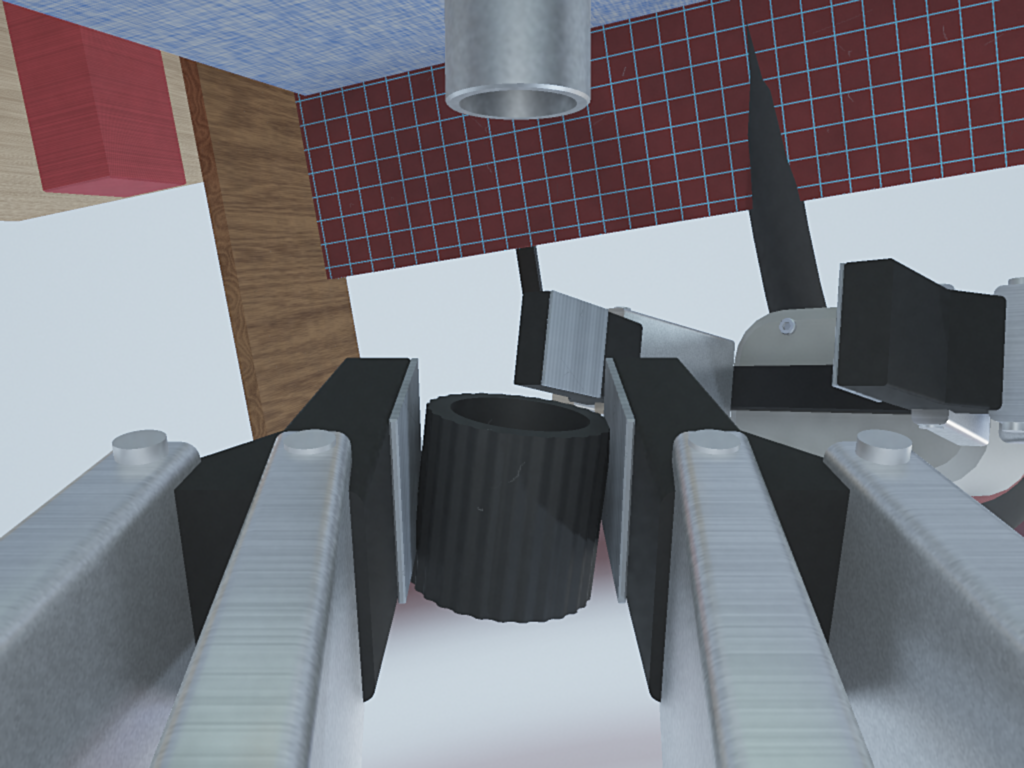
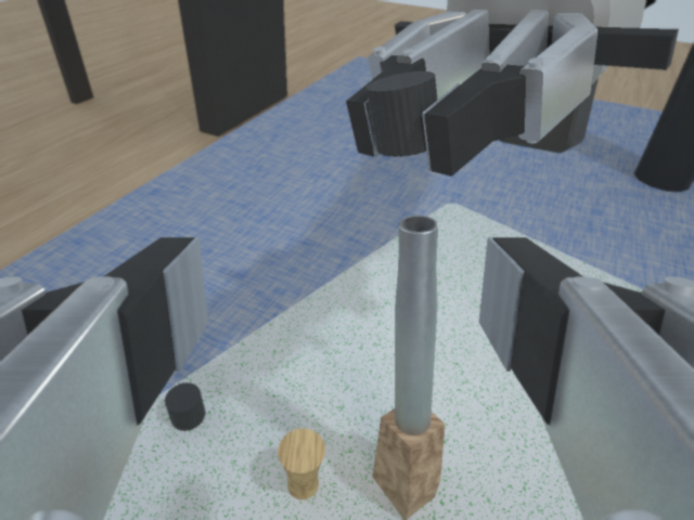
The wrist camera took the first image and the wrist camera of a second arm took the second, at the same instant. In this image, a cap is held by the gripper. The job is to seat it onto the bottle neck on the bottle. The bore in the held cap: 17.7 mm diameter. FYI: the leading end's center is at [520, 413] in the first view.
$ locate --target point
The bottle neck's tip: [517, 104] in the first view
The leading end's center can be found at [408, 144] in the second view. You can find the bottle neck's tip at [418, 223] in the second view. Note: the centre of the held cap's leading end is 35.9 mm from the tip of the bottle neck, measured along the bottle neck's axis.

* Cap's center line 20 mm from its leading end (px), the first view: [502, 563]
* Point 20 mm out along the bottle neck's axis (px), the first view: [518, 283]
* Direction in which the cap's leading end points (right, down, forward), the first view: [0.11, -0.98, -0.18]
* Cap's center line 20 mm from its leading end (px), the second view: [401, 88]
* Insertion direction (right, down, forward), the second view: [0.06, 0.85, 0.52]
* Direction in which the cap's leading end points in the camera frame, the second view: [0.20, 0.84, 0.50]
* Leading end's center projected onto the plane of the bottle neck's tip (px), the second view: [407, 231]
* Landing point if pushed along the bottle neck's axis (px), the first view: [519, 119]
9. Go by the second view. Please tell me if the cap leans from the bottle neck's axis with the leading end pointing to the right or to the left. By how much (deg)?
Right, 8°
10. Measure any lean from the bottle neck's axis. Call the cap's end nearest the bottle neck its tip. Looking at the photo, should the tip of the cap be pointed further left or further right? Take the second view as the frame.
It should be pointed further left.
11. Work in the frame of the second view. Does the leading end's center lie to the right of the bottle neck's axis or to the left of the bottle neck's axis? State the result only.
Left
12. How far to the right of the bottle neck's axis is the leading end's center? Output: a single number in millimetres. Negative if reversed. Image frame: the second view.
-4.3
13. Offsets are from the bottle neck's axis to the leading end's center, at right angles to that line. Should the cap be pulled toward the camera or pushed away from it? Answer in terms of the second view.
pushed
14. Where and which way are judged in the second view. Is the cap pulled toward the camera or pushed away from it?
pulled
